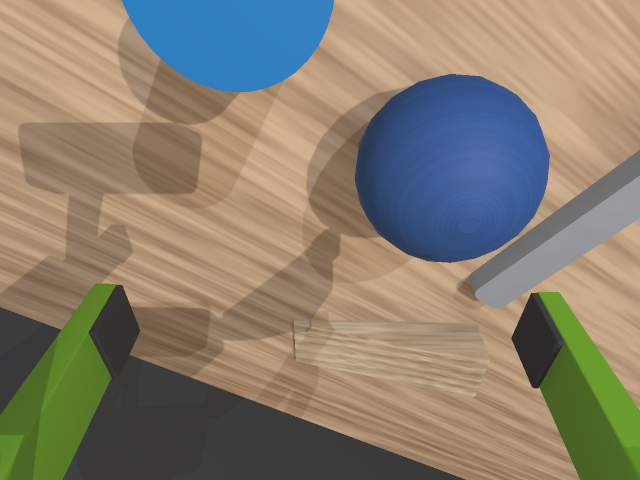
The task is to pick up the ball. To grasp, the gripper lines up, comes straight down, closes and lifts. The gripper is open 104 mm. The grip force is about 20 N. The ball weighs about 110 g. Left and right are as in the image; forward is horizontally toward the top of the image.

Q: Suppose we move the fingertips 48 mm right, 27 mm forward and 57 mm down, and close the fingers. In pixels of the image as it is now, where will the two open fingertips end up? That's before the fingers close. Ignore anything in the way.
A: (315, 129) and (628, 133)

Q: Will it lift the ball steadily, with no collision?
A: No.
